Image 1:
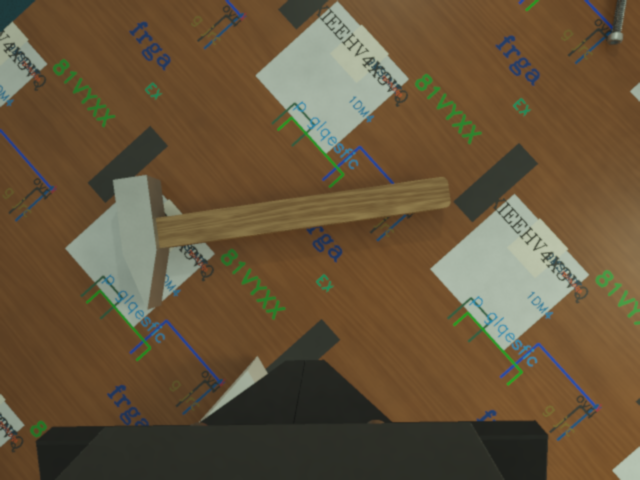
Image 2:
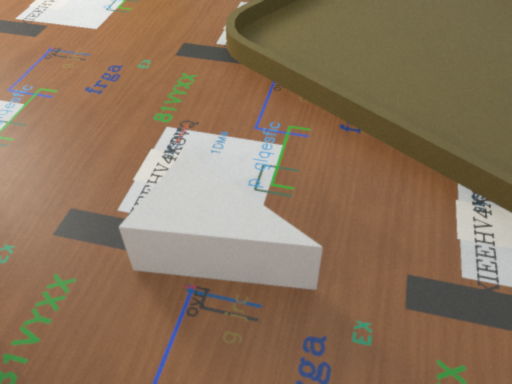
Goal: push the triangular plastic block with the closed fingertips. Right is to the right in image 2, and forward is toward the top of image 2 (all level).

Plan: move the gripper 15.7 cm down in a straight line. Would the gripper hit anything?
Yes
